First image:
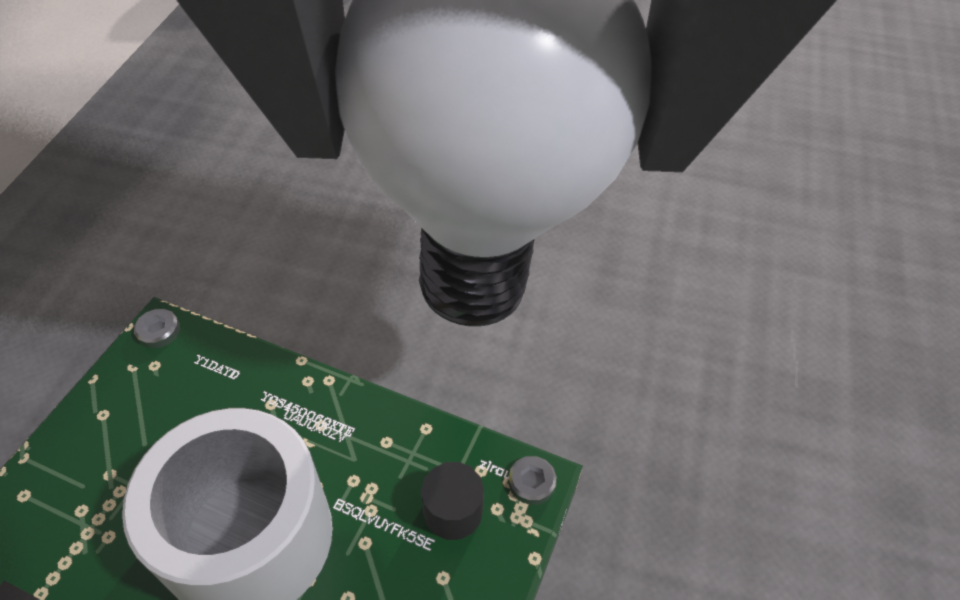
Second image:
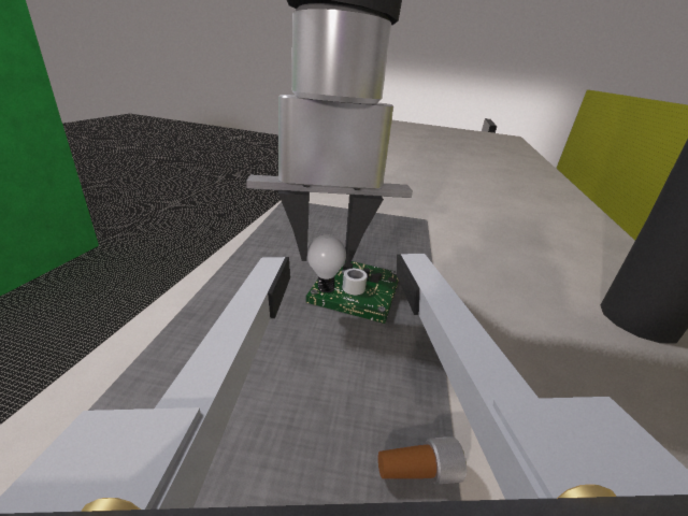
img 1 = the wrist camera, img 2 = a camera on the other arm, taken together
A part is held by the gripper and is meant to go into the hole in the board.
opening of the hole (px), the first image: x=219, y=488
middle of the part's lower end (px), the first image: x=472, y=286
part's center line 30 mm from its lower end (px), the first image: x=491, y=97
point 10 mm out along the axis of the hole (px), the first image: x=194, y=447
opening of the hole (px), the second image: x=355, y=274
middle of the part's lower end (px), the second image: x=326, y=288
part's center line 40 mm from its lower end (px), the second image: x=326, y=244
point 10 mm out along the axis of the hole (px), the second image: x=356, y=264
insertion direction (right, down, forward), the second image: [-0.09, 0.86, 0.50]
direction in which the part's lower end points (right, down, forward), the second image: [-0.03, 0.86, 0.50]
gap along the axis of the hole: 3.1 mm
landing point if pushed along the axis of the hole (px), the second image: x=326, y=291
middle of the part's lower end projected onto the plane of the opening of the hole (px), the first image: x=472, y=300
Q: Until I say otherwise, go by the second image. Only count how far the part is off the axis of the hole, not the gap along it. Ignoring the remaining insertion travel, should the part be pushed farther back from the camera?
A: Yes.
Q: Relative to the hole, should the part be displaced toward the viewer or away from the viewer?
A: Away from the viewer
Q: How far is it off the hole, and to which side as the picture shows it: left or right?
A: 23.5 mm to the left
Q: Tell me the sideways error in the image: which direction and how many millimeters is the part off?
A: Left, 23.5 mm
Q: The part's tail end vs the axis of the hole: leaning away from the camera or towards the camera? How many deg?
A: 0°
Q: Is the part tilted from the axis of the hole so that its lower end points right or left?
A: right
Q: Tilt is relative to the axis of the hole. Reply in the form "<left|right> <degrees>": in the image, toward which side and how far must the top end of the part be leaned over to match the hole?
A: right 3
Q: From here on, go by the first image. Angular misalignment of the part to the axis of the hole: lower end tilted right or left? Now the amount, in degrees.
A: left, 3°
